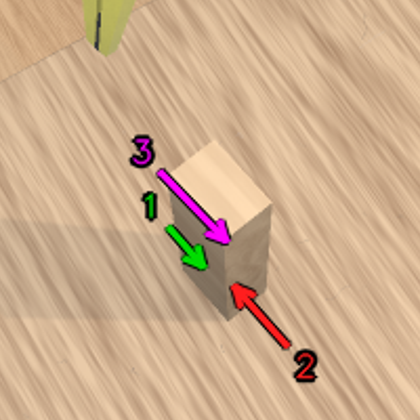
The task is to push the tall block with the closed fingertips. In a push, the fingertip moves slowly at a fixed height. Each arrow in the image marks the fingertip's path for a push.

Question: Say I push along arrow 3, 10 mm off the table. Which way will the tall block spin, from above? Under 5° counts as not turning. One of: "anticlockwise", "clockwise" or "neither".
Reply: clockwise
